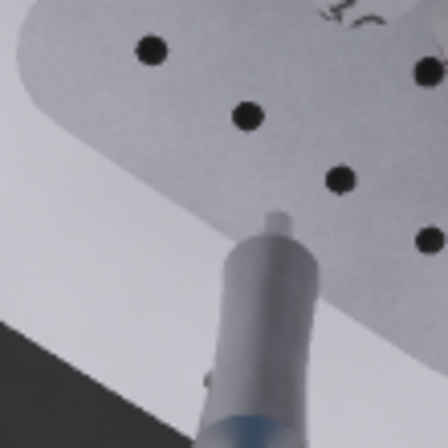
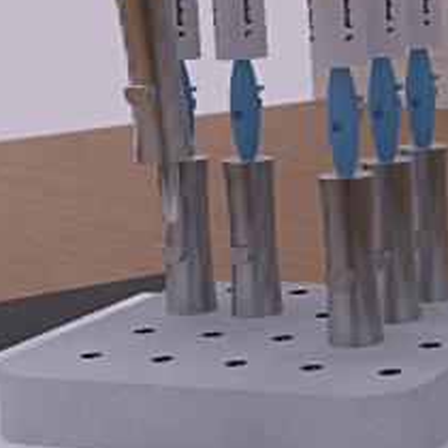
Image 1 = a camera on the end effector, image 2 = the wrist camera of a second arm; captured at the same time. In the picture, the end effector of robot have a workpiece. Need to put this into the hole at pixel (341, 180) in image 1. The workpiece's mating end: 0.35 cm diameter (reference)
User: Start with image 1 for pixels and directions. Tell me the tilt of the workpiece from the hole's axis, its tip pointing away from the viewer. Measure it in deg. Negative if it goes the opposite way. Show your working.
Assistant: If it were straight, the workpiece would be seen about 26° from end-on
It's seen about 30° from end-on
Its back end leans 30 - 26 = 4° away from the viewer, so its tip points toward the viewer
=> -4
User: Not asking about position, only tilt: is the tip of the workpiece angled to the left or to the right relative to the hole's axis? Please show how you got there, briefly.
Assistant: Tip at [277, 224]
30 mm back along its center line: [257, 391]
If it were straight, that would be at [280, 371]
The difference has a component of 24.4 px to the left
At about 11.42 px/mm, that's 24.4 / 11.42 = 2.1 mm
Its back end leans asin(2.1 / 30) = 4° that way, so its tip points to the right
=> right
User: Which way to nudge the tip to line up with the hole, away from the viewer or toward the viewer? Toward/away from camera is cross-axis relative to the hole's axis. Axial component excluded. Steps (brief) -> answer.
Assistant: Image 1: tip at [277, 224], hole at [341, 180]
Image 2: tip at [173, 220], hole at [235, 363]
Let g be the gap along the axis, d the offset away from image 1's camera, and s the offset to the right in image 1
s ≈ -7.6 mm
In image 1 it looks 3.8 mm out along the axis: 0.41 g + 0.91 d + 0.05 s = 3.8
In image 2 it looks 24.6 mm out along the axis: 0.97 g - 0.24 d + 0.05 s = 24.6
Solving: g = 24.2 mm, d = -6.3 mm
=> away
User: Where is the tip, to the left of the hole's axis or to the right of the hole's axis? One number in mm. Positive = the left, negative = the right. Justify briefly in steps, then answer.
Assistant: Tip at [277, 224], hole at [341, 180]
Gap along the axis ≈ 24.2 mm
Pushed straight in, it lands at [275, 137]
Its miss has a component of 62.7 px to the left
Scale that way ≈ 8.22 px/mm
Offset = 62.7 / 8.22 = 7.6 mm
=> 7.6
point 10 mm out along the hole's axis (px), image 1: [345, 214]
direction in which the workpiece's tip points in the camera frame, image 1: [0.07, -0.38, 0.92]
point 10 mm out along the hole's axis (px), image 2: [231, 305]
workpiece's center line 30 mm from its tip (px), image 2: [150, 44]
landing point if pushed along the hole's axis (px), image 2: [183, 360]
